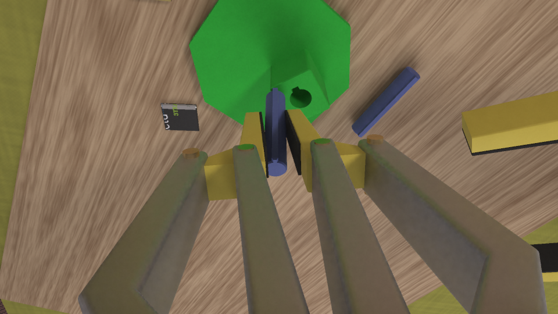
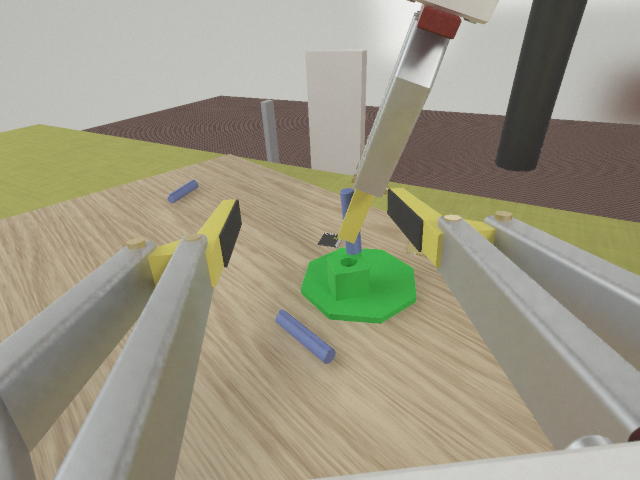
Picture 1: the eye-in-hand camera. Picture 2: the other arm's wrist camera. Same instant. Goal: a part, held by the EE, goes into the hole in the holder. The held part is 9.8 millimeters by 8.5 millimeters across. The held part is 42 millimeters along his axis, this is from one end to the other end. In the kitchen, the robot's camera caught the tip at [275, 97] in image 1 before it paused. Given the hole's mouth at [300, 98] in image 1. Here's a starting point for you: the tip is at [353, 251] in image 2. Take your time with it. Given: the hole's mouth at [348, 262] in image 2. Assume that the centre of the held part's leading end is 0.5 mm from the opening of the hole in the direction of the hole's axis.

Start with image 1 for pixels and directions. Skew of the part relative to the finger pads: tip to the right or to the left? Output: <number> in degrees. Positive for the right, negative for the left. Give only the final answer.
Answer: 5

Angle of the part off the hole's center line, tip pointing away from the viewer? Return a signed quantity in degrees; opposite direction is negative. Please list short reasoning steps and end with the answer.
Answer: If it were straight, the part would be seen about 32° from end-on
It's seen about 37° from end-on
Its rear end leans 37 - 32 = 5° away from the viewer, so its tip points toward the viewer
=> -5

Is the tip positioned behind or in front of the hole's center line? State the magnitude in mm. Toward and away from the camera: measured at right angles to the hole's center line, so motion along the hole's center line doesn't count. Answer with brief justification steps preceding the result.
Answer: Image 1: tip at [275, 97], hole at [300, 98]
Image 2: tip at [353, 251], hole at [348, 262]
Let g be the gap along the axis, d the offset away from image 1's camera, and s the offset to the right in image 1
s ≈ -10.9 mm
In image 1 it looks -1.8 mm out along the axis: 0.53 g + 0.85 d + 0.05 s = -1.8
In image 2 it looks 6.5 mm out along the axis: 0.82 g + 0.07 d - 0.57 s = 6.5
Solving: g = 0.5 mm, d = -1.8 mm
=> 1.8 mm in front

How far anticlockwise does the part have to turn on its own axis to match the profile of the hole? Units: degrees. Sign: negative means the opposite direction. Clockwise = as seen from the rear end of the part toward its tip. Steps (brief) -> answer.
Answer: Across its tip, its midline runs from [267, 97] to [284, 97]
Matched to the hole, that would run from [268, 100] to [283, 94]
So it's rolled about 28° clockwise
=> 28
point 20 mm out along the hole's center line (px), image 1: [303, 125]
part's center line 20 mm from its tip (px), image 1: [275, 128]
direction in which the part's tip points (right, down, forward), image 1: [0.00, -0.73, 0.69]
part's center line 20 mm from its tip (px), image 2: [350, 223]
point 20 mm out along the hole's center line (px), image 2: [348, 233]
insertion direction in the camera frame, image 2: [0.04, 0.85, 0.52]
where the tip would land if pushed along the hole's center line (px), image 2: [353, 252]
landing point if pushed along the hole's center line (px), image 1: [275, 97]
